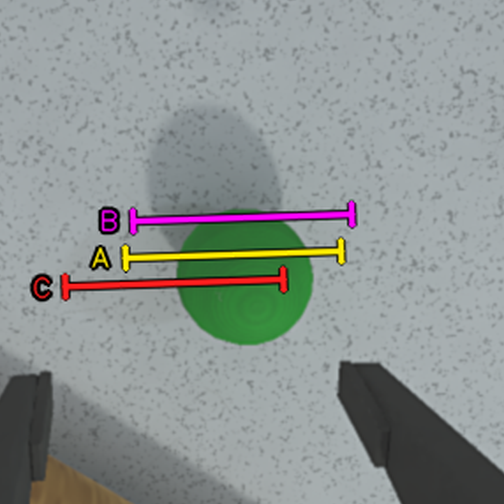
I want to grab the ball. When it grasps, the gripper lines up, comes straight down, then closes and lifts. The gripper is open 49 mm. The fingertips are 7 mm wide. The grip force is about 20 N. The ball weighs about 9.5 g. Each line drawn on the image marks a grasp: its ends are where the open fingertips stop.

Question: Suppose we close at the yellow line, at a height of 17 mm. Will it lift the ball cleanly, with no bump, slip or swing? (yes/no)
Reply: yes
